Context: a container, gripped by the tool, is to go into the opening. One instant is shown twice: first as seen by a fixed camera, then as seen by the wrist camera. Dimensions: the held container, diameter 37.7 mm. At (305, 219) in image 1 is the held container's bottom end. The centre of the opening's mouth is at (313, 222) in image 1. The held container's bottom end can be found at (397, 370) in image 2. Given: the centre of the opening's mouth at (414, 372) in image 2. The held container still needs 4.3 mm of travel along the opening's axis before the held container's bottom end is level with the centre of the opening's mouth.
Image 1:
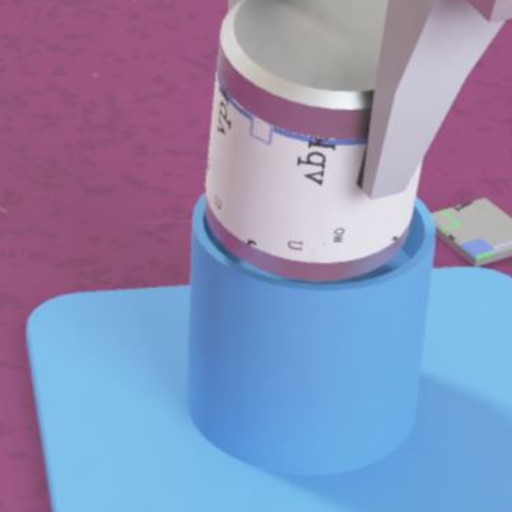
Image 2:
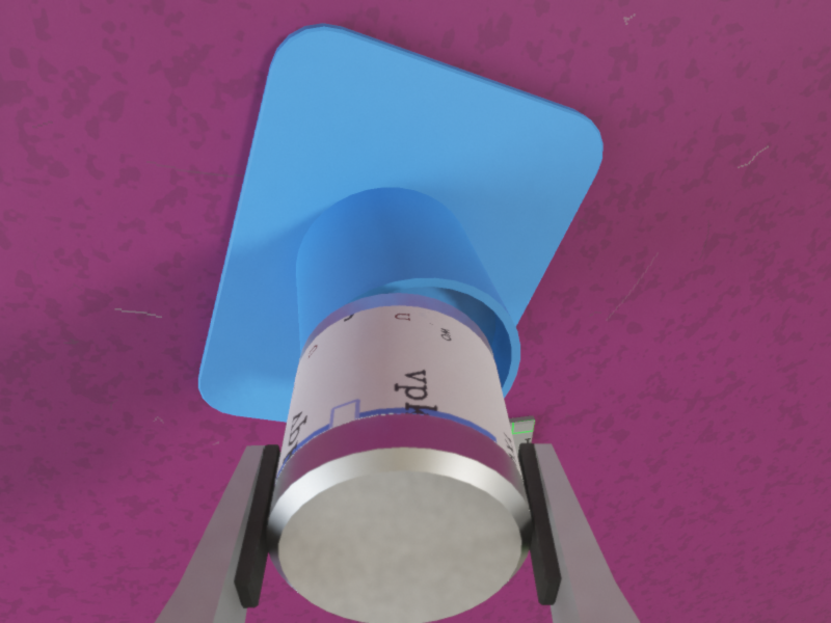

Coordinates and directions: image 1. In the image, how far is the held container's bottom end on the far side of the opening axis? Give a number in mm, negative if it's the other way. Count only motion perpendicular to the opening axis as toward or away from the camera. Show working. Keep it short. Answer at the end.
Image 1: leading end at (305, 219), opening at (313, 222)
Image 2: leading end at (397, 370), opening at (414, 372)
Let g be the gap along the axis, d the offset away from image 1's camera, and s the offset to the right in image 1
s ≈ -1.5 mm
In image 1 it looks 0.4 mm out along the axis: 0.85 g + 0.53 d = 0.4
In image 2 it looks -3.1 mm across the axis (right is positive): 0.68 d - 0.73 s = -3.1
Solving: g = 4.3 mm, d = -6.2 mm
Answer: -6.2
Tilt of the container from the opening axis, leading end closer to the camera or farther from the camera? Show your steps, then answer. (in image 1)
Leading end at (305, 219)
30 mm back along its center line: (324, 88)
If it were straight, that would be at (315, 74)
The difference has a component of 11.2 px closer to the camera
At about 2.66 px/mm, that's 11.2 / 2.66 = 4.2 mm
Its tail end leans asin(4.2 / 30) = 8° that way, so its leading end points farther from the camera
Answer: Farther
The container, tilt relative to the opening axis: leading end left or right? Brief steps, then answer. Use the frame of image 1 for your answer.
Leading end at (305, 219)
30 mm back along its center line: (324, 88)
If it were straight, that would be at (315, 74)
The difference has a component of 9.3 px right
At about 5.74 px/mm, that's 9.3 / 5.74 = 1.6 mm
Its tail end leans asin(1.6 / 30) = 3° that way, so its leading end points left
Answer: Left
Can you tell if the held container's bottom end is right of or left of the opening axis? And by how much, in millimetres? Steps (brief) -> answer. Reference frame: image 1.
Leading end at (305, 219), opening at (313, 222)
Gap along the axis ≈ 4.3 mm
Pushed straight in, it lands at (304, 239)
Its miss has a component of 8.2 px left
Scale that way ≈ 5.39 px/mm
Offset = 8.2 / 5.39 = 1.5 mm
Answer: 1.5 mm left
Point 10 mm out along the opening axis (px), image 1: (317, 176)
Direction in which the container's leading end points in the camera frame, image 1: [-0.07, 0.77, 0.63]
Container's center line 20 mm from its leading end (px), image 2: (398, 444)
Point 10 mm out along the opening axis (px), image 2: (423, 405)
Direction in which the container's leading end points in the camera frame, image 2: [-0.04, -0.54, 0.84]
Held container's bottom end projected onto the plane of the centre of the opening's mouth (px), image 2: (393, 356)
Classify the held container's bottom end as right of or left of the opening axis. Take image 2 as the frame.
Left
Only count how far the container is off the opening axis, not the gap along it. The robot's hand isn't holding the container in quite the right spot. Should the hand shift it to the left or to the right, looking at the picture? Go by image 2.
It should shift it to the right.
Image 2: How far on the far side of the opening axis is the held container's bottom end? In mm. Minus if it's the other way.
-5.5
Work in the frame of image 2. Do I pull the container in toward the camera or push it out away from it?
Push it out away from the camera, 5.5 mm.
